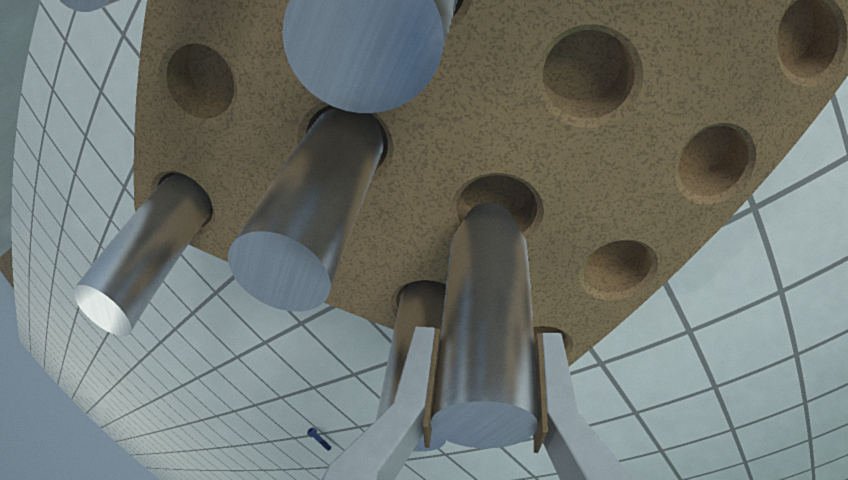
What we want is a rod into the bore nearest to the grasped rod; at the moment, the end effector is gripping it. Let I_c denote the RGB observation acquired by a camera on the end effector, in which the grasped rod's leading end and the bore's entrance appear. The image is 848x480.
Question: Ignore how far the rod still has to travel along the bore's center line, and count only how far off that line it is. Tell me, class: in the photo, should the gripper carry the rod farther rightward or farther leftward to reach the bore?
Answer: It should carry it farther rightward.

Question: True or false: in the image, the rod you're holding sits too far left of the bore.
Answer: True

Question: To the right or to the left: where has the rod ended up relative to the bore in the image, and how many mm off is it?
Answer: To the left, 2.6 mm

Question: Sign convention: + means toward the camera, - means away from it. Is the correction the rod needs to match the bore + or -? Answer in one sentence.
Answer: The correction is +.

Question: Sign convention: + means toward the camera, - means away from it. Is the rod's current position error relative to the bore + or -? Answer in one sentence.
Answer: The error is -.

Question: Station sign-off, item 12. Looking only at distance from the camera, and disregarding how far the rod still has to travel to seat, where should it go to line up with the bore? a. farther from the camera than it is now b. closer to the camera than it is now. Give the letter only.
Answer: b
